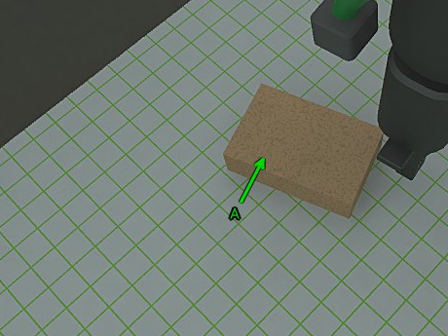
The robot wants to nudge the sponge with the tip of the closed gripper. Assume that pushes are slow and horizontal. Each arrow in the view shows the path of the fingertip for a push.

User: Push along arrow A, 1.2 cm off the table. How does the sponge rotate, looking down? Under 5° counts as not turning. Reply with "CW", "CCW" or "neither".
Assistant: CW
